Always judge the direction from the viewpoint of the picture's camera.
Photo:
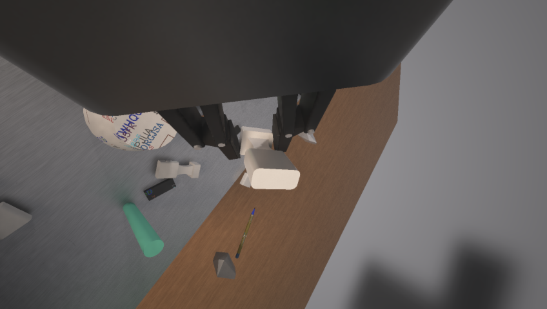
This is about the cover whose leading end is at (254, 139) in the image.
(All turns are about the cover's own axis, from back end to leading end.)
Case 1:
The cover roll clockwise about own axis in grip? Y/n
Yes
